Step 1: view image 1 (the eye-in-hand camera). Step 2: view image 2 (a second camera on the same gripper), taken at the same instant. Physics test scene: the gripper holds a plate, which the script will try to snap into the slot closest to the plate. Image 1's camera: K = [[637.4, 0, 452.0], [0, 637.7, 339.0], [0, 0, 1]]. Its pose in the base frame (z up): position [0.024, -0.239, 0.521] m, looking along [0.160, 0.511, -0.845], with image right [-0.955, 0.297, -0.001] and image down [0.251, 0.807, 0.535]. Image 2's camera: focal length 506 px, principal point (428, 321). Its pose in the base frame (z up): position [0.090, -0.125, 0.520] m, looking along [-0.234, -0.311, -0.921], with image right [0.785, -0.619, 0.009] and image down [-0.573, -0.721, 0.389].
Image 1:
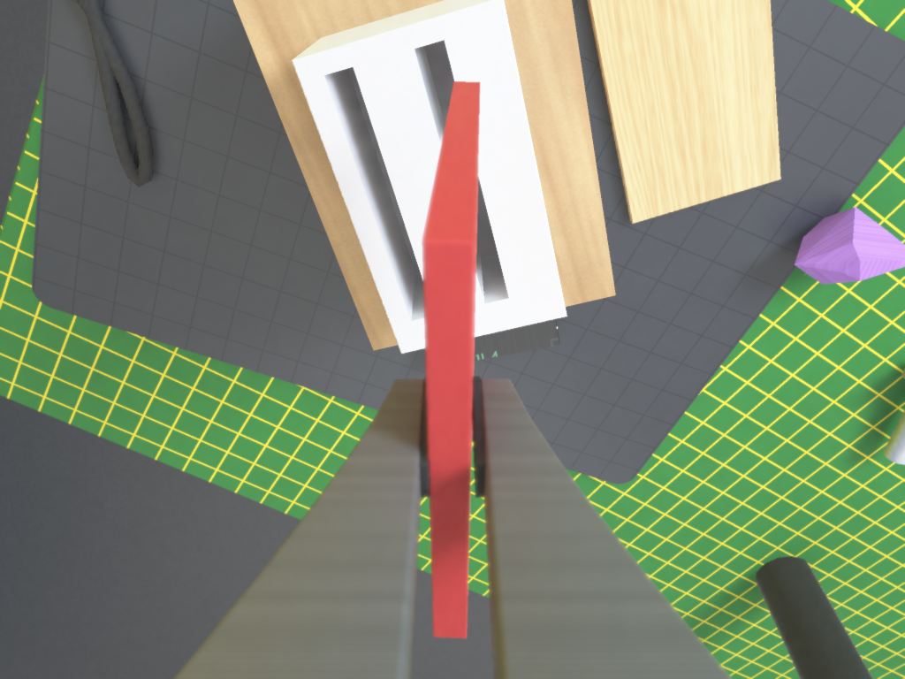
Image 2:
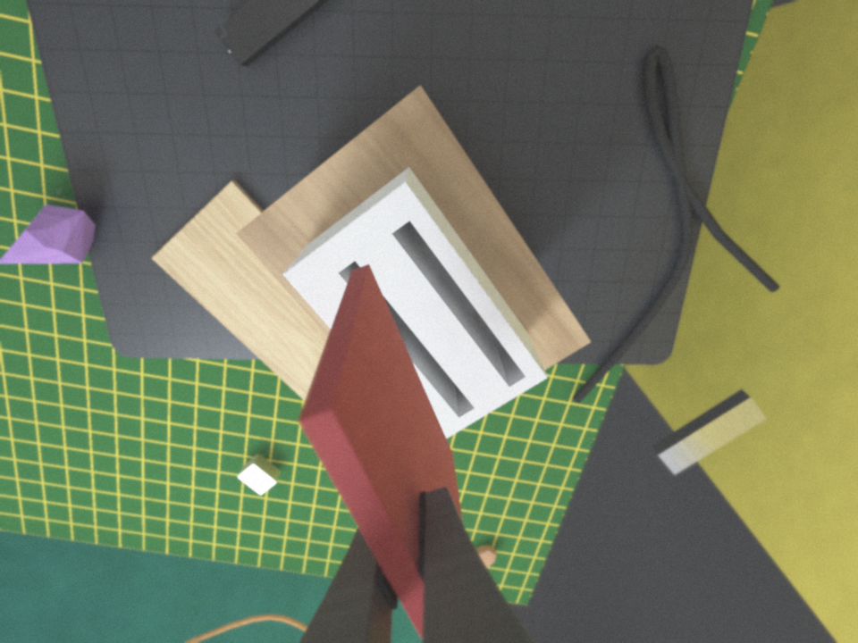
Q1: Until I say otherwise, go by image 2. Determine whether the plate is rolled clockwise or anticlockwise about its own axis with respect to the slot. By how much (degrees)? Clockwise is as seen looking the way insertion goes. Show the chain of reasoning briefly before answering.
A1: Across its leading end, its midline runs from (398, 371) to (414, 365)
Matched to the slot, that would run from (399, 373) to (413, 363)
So it's rolled about 15° clockwise
Final answer: 15° clockwise
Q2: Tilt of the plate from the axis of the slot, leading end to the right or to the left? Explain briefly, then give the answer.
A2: Leading end at (406, 368)
50 mm back along its center line: (406, 471)
If it were straight, that would be at (398, 476)
The difference has a component of 7.7 px to the right
At about 4.57 px/mm, that's 7.7 / 4.57 = 1.7 mm
Its back end leans asin(1.7 / 50) = 2° that way, so its leading end points to the left
Final answer: Left
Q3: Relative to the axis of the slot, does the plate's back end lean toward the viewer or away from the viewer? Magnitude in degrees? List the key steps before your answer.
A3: If it were straight, the plate would be seen about 28° from end-on
It's seen about 27° from end-on
Its back end leans 28 - 27 = 1° toward the viewer, so its leading end points away from the viewer
Final answer: 1° toward
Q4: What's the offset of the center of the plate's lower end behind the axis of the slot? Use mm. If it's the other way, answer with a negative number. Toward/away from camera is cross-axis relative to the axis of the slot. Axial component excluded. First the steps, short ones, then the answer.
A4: Image 2: leading end at (406, 368), slot at (410, 344)
Image 1: leading end at (465, 238), slot at (466, 186)
Let g be the gap along the axis, d the offset away from image 2's camera, and s the offset to the right in image 2
s ≈ -1.0 mm
In image 2 it looks 7.5 mm out along the axis: 0.43 g + 0.9 d + 0.01 s = 7.5
In image 1 it looks 11.7 mm out along the axis: 0.32 g - 0.83 d - 0.45 s = 11.7
Solving: g = 25.4 mm, d = -3.8 mm
Final answer: -3.8
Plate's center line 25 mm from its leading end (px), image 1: (462, 288)
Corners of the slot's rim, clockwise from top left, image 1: (414, 48), (444, 39), (509, 298), (484, 303)
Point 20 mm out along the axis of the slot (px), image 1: (468, 214)
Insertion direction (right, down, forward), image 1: [0.00, -0.54, 0.84]
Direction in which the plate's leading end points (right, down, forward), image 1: [0.04, -0.55, 0.84]
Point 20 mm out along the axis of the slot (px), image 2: (409, 371)
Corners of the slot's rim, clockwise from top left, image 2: (338, 273), (355, 260), (474, 408), (458, 417)
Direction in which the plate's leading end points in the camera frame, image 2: [-0.05, -0.36, 0.93]
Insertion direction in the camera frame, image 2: [-0.01, -0.39, 0.92]
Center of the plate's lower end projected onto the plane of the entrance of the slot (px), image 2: (408, 334)
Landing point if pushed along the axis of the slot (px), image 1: (463, 200)
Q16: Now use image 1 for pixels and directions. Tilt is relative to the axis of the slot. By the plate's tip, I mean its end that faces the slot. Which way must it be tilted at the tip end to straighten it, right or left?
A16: left
